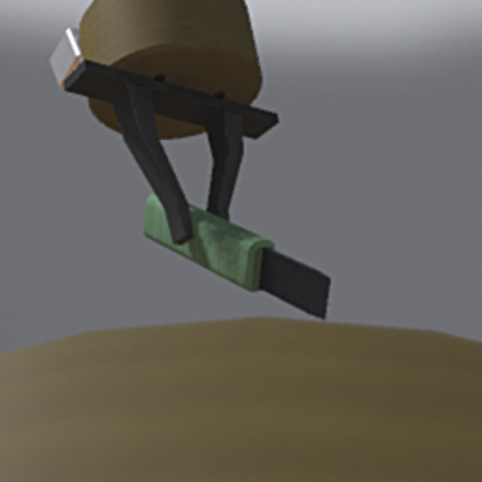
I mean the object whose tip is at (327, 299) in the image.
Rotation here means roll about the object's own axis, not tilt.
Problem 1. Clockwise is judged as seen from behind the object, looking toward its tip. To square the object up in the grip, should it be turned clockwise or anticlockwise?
Anticlockwise
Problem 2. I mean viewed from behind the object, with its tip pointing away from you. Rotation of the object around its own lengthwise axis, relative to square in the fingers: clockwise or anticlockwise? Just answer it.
Clockwise
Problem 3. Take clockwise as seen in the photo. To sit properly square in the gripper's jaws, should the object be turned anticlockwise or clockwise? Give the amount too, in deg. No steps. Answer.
Clockwise, 12.0°
